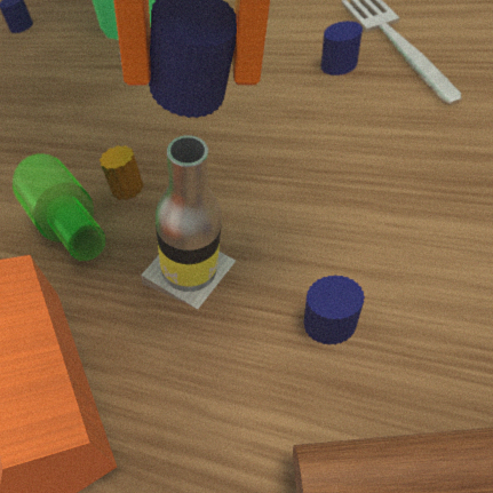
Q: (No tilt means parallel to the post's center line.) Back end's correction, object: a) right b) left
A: b
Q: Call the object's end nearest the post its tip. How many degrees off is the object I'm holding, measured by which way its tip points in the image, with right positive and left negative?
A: -7°
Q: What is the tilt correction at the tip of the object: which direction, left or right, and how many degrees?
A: Right, 7°
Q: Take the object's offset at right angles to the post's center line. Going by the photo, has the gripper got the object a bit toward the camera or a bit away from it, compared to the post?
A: A bit toward the camera, 3.7 mm.
